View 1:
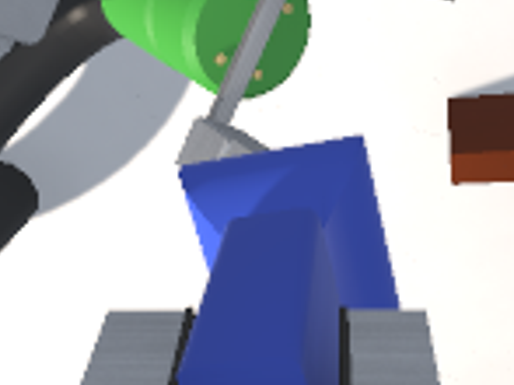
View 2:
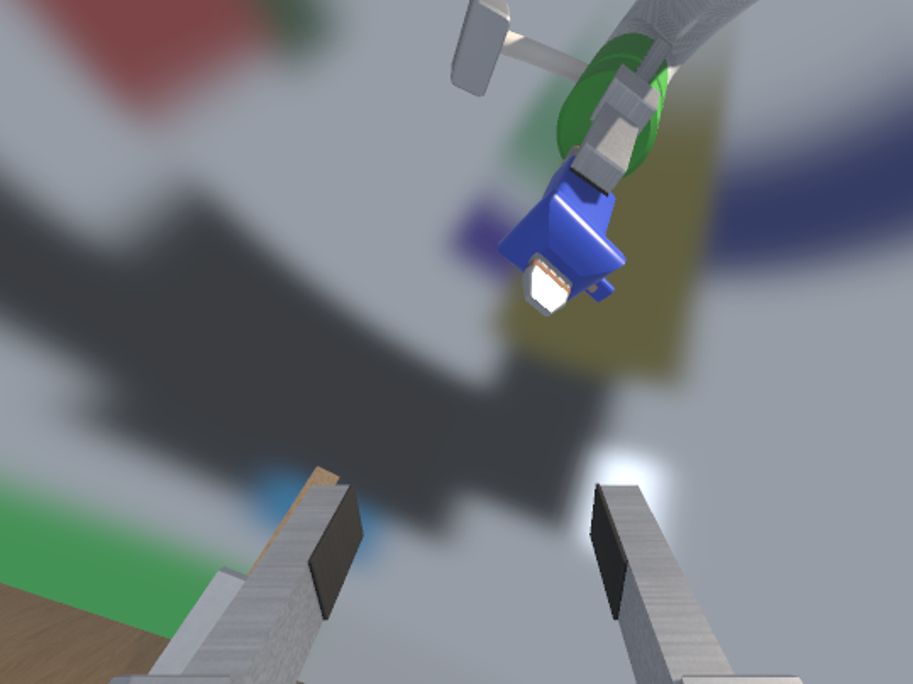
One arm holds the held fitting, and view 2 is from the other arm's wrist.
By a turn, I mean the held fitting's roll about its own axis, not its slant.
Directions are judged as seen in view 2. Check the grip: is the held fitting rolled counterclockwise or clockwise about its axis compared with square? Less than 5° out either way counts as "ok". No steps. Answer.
clockwise
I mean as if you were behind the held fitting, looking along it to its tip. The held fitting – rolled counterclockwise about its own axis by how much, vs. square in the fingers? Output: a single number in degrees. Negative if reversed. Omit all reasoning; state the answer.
12
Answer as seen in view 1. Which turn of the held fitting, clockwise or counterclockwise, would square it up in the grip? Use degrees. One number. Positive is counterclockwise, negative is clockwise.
-12
